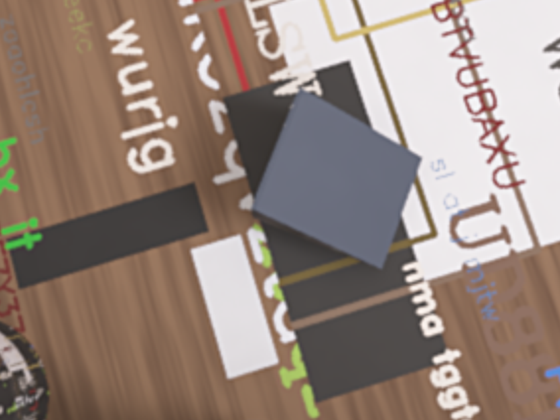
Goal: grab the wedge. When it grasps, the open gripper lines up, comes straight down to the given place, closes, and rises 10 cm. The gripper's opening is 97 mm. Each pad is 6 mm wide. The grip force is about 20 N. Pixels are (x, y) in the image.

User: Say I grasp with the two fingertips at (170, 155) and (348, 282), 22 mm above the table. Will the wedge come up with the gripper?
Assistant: No
